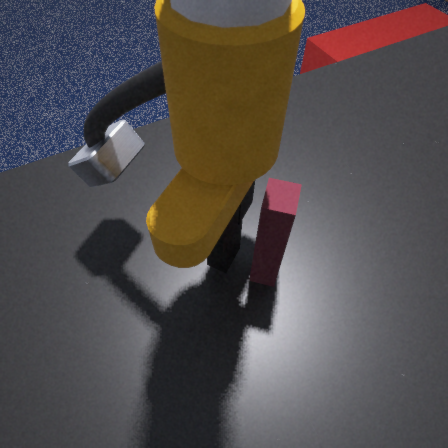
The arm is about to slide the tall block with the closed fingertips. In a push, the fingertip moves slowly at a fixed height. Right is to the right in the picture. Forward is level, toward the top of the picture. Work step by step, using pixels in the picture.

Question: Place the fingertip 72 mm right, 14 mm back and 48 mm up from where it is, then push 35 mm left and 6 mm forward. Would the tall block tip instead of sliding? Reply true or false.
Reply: Center of mass: (271, 239)
Path: (329, 241) to (277, 233)
The push is 56 mm up, and the edge of the base is 10 mm past the center of mass.
Tipping takes table friction over about 0.2, and most tables have more.
Answer: true
